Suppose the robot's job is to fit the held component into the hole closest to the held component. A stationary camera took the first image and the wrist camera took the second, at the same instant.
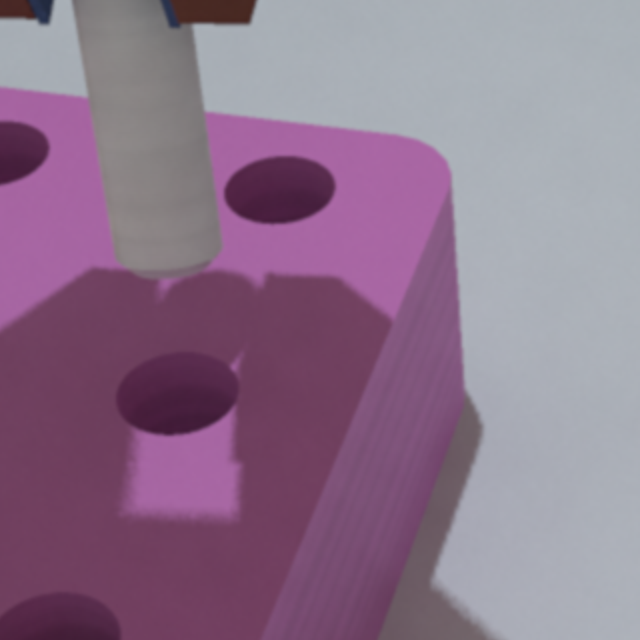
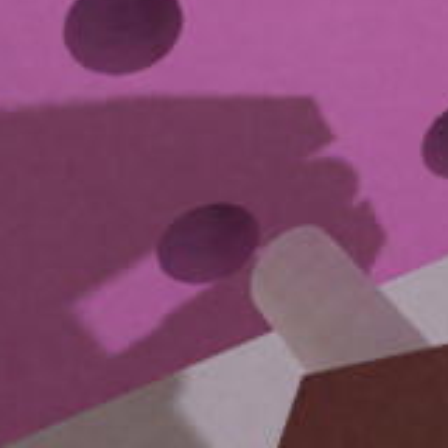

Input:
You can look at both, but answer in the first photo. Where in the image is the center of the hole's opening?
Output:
(177, 393)

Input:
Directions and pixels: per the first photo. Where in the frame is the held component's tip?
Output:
(171, 265)

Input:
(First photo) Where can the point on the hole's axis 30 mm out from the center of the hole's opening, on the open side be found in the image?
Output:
(124, 146)

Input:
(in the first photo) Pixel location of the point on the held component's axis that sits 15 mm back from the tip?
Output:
(148, 118)

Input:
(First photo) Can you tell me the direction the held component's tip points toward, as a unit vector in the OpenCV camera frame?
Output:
[0.05, 0.83, 0.56]

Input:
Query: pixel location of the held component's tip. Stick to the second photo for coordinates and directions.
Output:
(287, 263)

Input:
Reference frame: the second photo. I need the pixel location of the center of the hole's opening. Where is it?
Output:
(209, 244)

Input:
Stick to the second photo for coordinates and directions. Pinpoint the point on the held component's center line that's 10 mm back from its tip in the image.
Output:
(328, 312)

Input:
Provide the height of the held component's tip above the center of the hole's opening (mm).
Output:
9

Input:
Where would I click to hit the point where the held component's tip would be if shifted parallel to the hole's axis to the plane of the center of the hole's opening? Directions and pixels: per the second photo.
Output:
(271, 205)

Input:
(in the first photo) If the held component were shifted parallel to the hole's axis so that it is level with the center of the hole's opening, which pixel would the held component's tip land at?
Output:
(186, 336)

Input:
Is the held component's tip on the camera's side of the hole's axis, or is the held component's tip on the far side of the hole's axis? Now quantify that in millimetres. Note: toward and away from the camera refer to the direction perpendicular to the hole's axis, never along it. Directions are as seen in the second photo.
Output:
3 mm to the camera's side

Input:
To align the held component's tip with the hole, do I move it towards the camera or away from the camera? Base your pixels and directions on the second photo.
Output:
away

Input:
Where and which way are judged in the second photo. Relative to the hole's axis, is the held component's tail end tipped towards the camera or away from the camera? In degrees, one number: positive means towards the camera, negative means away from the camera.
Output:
7

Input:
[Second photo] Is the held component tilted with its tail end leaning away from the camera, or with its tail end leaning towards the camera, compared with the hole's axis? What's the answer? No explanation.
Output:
towards

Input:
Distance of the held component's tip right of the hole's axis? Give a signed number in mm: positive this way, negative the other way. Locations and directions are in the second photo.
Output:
8

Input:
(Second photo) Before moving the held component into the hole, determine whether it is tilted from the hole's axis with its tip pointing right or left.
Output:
left
